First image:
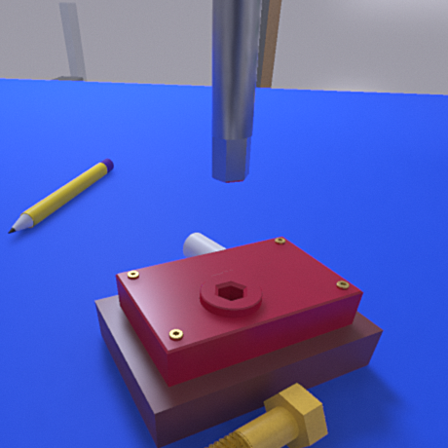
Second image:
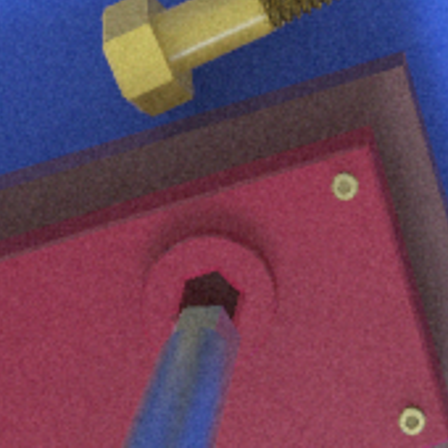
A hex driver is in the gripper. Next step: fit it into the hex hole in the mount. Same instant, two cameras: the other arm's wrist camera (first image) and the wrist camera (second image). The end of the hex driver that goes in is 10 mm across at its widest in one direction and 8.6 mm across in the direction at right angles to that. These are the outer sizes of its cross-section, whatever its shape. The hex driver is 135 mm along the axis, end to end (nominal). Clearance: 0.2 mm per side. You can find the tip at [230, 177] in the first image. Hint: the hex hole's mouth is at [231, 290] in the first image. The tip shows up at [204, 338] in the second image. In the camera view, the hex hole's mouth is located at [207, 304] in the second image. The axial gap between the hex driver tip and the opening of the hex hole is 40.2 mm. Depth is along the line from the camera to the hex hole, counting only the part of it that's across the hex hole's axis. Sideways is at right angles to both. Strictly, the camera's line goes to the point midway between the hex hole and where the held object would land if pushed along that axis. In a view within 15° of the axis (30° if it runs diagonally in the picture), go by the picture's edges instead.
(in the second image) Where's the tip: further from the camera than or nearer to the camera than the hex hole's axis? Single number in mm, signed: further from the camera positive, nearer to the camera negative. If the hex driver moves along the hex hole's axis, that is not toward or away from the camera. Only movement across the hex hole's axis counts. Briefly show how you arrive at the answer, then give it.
The second image: tip at [204, 338], hex hole at [207, 304]
The first image: tip at [230, 177], hex hole at [231, 290]
Let g be the gap along the axis, d the offset away from the second image's camera, and s the offset to the right in the second image
s ≈ 1.6 mm
In the second image it looks 3.9 mm out along the axis: 0.33 g + 0.95 d - 0.01 s = 3.9
In the first image it looks 28.8 mm out along the axis: 0.84 g + 0.53 d + 0.07 s = 28.8
Solving: g = 40.4 mm, d = -9.9 mm
Final answer: -9.9
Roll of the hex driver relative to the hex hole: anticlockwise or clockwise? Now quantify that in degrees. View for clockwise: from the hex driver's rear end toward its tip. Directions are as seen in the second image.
clockwise, 15°
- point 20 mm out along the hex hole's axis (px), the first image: [236, 236]
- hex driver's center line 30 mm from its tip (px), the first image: [235, 26]
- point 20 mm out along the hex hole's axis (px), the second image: [187, 348]
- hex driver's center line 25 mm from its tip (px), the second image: [179, 415]
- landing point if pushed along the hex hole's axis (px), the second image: [242, 251]
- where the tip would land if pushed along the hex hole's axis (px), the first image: [221, 305]
